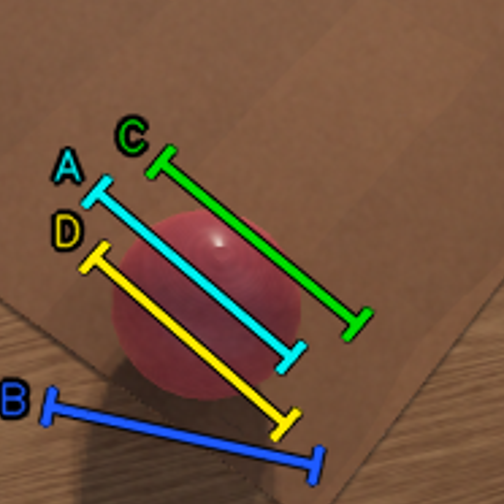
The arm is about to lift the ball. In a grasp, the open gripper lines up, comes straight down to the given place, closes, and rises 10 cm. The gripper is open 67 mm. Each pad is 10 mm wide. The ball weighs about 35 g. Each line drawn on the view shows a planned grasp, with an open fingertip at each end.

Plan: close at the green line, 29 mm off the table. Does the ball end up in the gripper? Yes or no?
No
